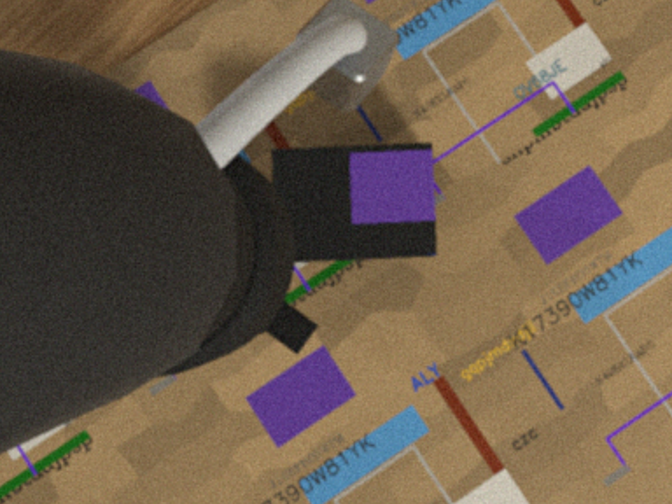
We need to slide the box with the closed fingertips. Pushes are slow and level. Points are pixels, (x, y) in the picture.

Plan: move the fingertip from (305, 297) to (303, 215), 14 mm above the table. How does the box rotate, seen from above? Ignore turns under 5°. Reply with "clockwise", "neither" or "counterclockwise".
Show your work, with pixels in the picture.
In the picture, it goes mostly up.
The center of mass is at (356, 205).
The push's line passes left of the center of mass.
Pushing up, left of the center of mass, turns it clockwise.
Answer: clockwise
